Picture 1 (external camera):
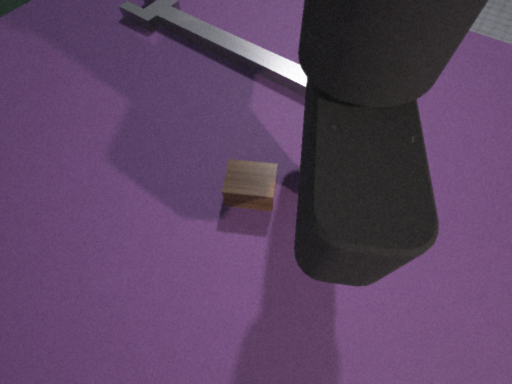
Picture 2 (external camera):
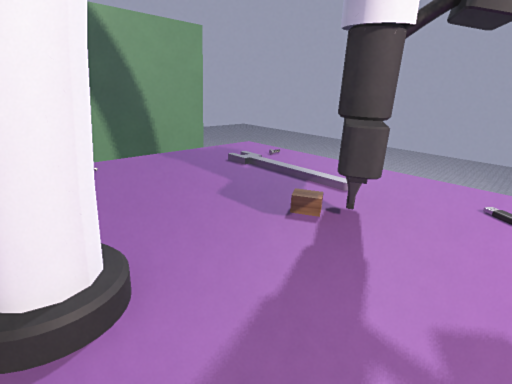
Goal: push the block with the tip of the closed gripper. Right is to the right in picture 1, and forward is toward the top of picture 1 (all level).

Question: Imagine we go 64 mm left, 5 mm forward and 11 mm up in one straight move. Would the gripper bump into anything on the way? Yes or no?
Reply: Yes
